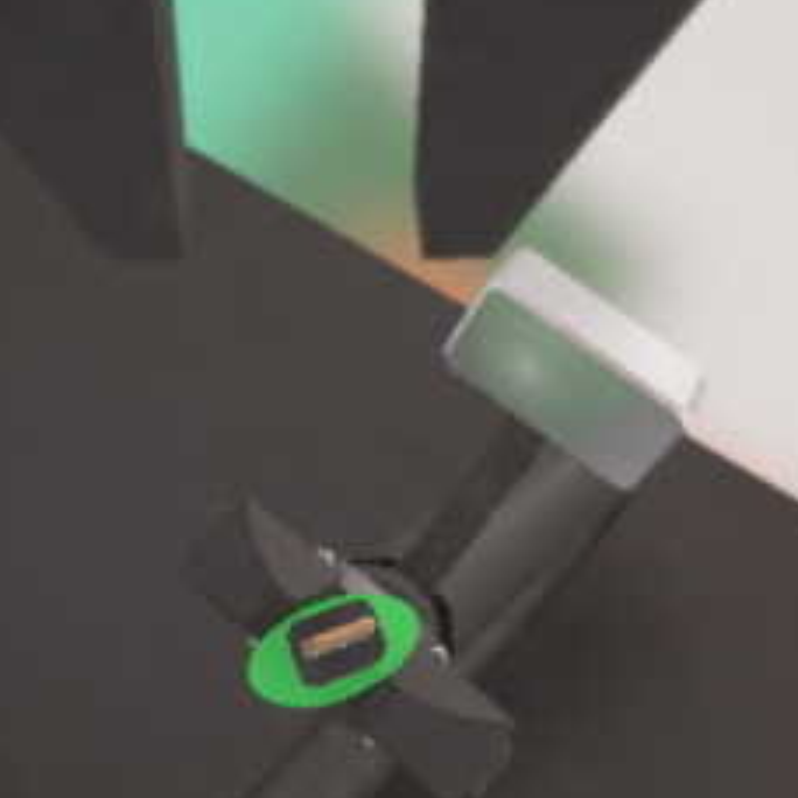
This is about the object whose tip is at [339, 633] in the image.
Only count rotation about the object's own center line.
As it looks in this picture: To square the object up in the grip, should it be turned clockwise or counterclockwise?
Counterclockwise
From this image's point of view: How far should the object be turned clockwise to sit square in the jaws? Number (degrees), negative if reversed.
-29
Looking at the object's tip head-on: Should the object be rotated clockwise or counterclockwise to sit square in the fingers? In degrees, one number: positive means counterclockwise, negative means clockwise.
+29
